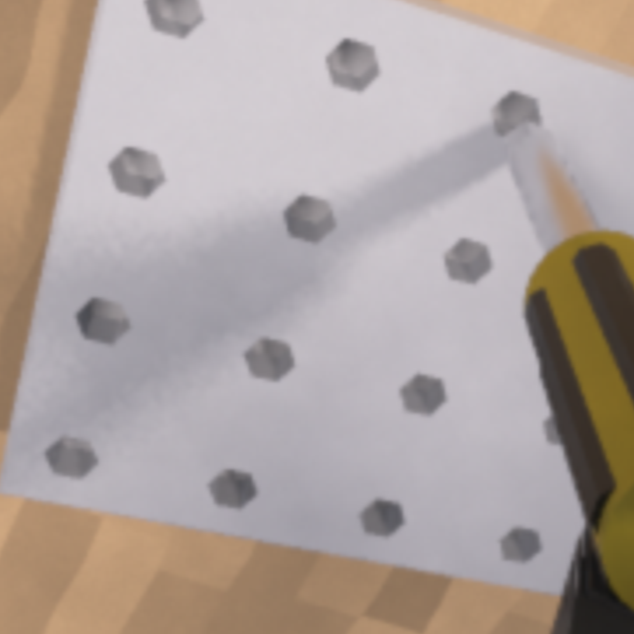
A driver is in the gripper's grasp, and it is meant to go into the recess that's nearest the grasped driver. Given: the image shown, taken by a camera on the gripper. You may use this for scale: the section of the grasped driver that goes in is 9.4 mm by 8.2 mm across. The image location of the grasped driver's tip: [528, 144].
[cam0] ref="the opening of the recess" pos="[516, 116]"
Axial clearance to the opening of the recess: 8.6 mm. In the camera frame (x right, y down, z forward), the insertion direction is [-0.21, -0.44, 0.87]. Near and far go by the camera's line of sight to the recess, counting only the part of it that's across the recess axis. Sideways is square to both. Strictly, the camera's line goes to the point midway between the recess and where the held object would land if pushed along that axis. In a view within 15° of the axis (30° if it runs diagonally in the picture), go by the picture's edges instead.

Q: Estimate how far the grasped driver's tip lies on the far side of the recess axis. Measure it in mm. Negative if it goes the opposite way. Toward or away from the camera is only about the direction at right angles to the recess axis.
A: 3.0

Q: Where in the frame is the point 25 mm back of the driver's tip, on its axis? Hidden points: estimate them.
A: [548, 190]

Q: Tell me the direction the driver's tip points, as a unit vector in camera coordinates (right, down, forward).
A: [-0.21, -0.44, 0.87]

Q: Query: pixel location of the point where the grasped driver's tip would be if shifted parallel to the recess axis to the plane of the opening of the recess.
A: [522, 131]

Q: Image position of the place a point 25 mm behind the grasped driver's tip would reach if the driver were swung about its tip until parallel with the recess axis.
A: [549, 188]
